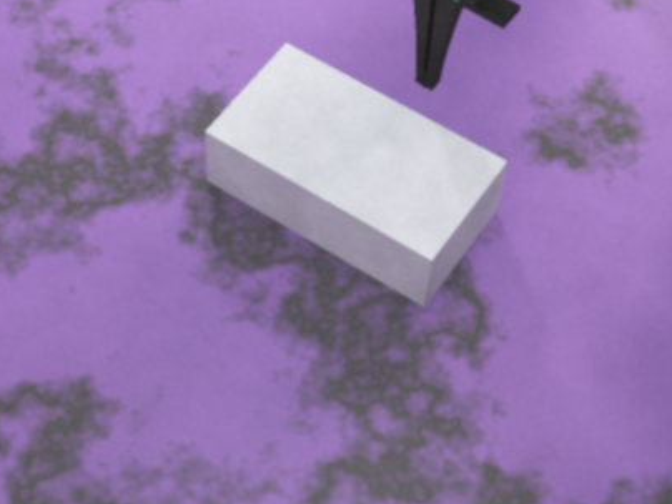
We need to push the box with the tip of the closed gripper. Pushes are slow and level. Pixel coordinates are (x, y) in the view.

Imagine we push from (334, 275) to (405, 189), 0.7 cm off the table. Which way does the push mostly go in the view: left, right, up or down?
up

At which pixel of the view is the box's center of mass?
(353, 171)

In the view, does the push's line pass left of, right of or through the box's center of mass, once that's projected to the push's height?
Right of it

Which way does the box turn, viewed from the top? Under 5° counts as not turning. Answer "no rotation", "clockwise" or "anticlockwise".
anticlockwise
